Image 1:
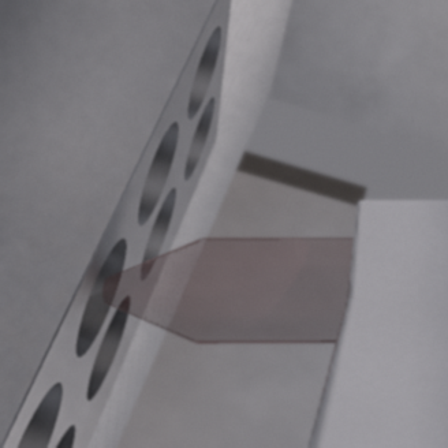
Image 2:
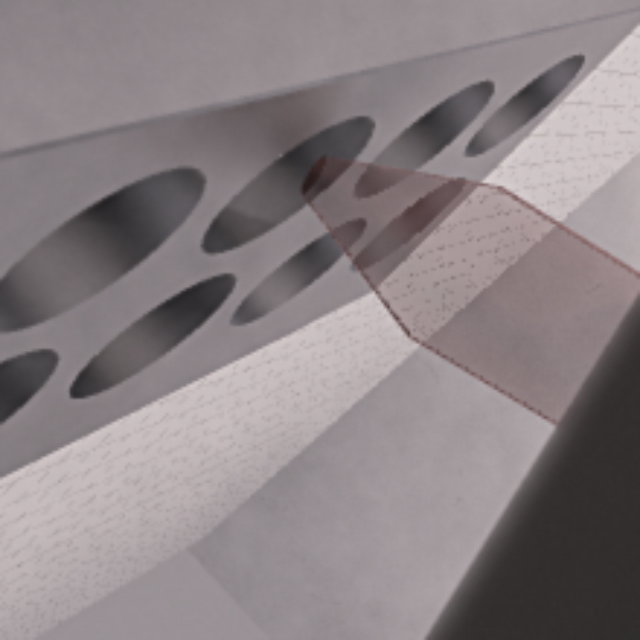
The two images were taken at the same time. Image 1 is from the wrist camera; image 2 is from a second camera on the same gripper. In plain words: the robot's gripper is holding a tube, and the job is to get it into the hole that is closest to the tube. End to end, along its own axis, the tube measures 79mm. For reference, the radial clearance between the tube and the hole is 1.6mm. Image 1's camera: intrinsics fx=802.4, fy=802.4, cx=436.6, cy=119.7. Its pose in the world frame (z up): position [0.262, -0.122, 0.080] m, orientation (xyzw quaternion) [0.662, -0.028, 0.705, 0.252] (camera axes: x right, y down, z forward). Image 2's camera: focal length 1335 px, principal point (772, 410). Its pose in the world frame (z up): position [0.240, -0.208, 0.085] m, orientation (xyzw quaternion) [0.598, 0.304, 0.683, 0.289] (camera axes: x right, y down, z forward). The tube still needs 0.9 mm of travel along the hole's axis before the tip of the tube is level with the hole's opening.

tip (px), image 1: (107, 290)
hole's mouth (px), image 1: (102, 296)
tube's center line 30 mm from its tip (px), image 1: (279, 289)
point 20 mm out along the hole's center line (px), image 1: (213, 326)
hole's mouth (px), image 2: (290, 185)
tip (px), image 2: (313, 175)
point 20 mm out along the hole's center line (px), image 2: (422, 337)
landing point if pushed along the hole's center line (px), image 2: (307, 168)
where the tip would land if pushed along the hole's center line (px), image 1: (102, 289)
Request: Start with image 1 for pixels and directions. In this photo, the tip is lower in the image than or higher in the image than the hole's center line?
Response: higher
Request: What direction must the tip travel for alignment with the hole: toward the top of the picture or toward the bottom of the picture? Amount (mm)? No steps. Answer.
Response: down, 1.3 mm
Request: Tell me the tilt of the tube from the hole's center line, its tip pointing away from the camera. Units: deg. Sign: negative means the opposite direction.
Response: 11
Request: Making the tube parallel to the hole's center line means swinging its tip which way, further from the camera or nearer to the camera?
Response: nearer
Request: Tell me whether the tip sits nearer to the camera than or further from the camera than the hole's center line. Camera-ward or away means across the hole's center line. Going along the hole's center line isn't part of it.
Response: nearer
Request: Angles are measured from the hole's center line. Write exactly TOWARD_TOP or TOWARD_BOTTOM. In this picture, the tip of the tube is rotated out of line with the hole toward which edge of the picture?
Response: TOWARD_BOTTOM
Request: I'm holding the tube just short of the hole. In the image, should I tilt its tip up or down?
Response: Up
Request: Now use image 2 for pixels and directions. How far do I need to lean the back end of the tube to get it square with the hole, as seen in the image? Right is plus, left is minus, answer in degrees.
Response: -18°
